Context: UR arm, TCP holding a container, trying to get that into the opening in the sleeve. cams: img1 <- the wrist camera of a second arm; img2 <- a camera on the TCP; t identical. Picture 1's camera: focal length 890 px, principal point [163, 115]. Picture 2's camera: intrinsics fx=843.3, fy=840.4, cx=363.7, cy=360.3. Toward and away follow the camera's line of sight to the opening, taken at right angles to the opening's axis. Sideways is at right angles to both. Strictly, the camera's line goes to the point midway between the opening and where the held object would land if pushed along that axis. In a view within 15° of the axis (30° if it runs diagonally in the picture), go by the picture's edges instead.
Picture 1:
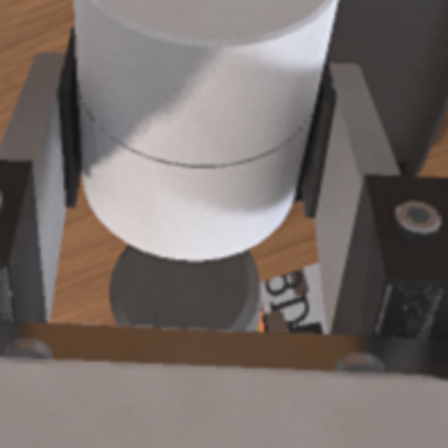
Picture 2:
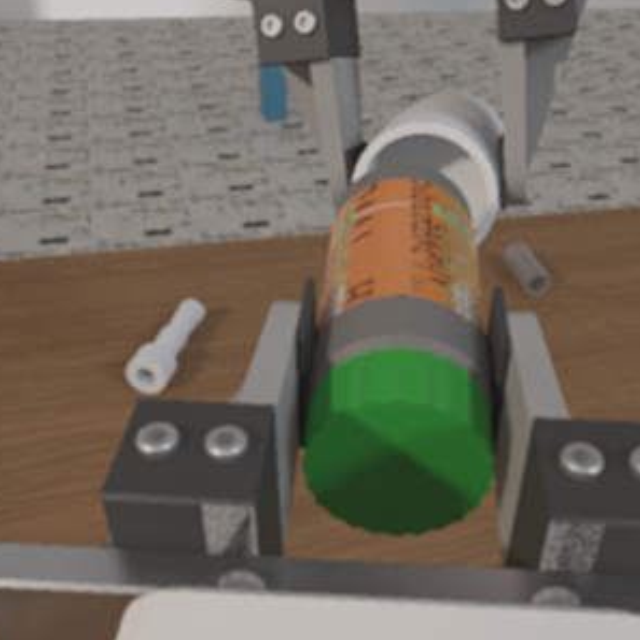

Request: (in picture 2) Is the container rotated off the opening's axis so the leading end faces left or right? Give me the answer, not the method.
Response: Left
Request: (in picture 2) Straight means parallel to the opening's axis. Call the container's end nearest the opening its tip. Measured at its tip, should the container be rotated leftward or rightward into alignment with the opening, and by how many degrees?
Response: Rightward, 13°
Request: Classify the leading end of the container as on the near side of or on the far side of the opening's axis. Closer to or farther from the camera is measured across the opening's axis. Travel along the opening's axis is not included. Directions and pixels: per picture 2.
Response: Near side
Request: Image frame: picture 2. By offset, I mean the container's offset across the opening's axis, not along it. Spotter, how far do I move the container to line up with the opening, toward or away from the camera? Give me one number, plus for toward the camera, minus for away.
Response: -2.9 mm
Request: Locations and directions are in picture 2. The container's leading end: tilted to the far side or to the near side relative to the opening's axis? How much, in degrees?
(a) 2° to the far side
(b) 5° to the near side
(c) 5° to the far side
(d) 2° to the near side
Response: b
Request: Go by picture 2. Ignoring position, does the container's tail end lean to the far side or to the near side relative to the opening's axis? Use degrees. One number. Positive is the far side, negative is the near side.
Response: +5
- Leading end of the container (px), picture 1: [182, 282]
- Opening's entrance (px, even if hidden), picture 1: [189, 173]
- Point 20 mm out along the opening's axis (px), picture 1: [183, 243]
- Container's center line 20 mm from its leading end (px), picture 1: [192, 320]
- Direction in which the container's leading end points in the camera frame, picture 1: [-0.12, -0.55, -0.83]
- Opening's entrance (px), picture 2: [422, 197]
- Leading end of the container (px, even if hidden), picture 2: [403, 222]
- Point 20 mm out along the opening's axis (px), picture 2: [409, 224]
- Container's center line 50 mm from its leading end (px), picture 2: [399, 368]
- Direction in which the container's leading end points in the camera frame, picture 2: [0.05, -0.62, 0.79]
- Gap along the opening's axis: 28.1 mm
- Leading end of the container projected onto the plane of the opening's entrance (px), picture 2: [423, 185]
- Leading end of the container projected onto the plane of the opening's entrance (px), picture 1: [191, 187]
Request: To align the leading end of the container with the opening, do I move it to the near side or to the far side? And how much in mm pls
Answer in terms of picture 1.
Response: Far side, 3.1 mm
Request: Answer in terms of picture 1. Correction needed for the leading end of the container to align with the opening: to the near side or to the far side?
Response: Far side
